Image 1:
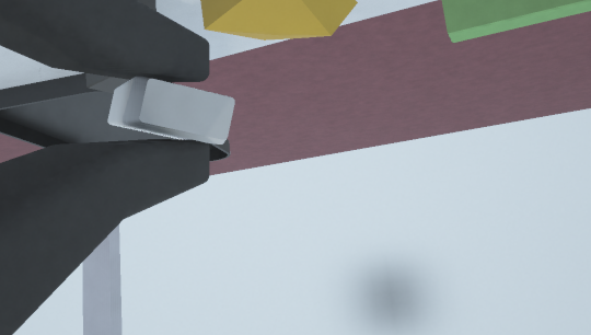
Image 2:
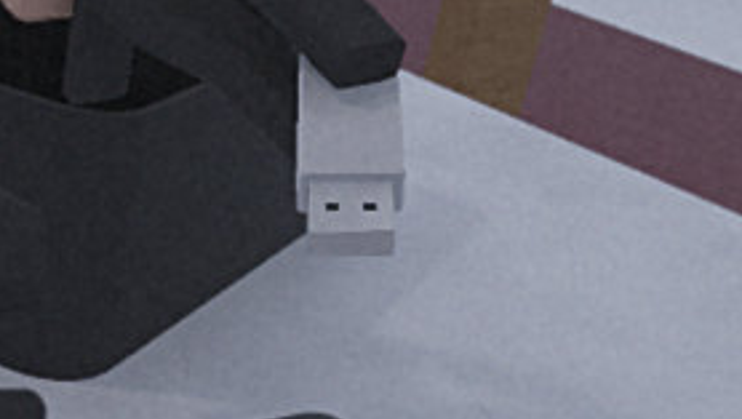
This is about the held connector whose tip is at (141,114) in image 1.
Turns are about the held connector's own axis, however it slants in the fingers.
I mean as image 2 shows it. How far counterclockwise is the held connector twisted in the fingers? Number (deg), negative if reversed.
12
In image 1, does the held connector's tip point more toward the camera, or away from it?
Away
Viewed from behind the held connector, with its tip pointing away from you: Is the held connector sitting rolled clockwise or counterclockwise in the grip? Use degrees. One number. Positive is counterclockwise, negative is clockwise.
-12
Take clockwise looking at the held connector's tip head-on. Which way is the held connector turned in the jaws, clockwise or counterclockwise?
Counterclockwise
